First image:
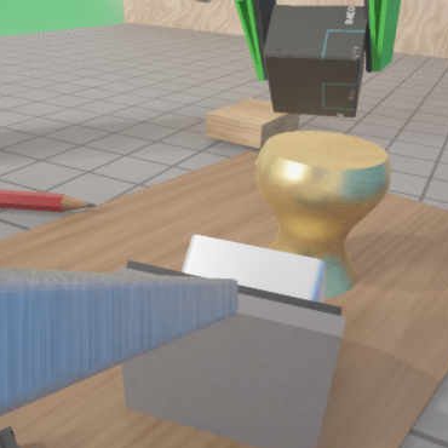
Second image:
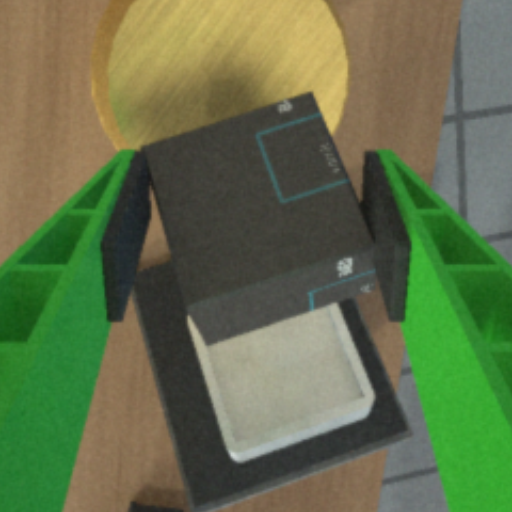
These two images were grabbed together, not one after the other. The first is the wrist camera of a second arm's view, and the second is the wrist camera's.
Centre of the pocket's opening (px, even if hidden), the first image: (263, 268)
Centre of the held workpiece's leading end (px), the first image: (311, 89)
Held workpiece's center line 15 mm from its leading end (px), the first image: (319, 53)
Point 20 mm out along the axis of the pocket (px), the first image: (278, 212)
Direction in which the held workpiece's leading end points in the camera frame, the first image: [-0.21, 0.95, -0.21]
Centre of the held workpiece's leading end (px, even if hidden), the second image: (264, 242)
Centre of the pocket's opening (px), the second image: (278, 356)
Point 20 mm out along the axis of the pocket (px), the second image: (276, 333)
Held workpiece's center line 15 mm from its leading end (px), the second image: (256, 208)
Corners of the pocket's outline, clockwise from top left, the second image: (196, 317), (316, 277), (364, 397), (235, 442)
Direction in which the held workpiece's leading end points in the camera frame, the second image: [0.10, 0.45, 0.89]
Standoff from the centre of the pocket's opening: 69.3 mm
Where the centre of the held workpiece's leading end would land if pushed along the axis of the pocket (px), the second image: (274, 348)
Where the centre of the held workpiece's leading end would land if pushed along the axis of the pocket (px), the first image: (263, 270)
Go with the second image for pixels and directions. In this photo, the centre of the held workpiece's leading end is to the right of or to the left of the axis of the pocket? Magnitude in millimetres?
0.7 mm left
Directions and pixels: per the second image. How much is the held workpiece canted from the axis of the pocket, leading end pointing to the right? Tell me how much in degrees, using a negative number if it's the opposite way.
3
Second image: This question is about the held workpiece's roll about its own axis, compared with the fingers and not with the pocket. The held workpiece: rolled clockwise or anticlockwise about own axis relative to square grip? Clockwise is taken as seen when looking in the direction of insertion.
Anticlockwise
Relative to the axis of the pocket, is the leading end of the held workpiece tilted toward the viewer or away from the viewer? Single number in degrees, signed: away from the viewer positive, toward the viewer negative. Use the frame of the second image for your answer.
1
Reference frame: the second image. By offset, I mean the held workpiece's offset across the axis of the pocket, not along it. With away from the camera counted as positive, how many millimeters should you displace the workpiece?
-2.1 mm
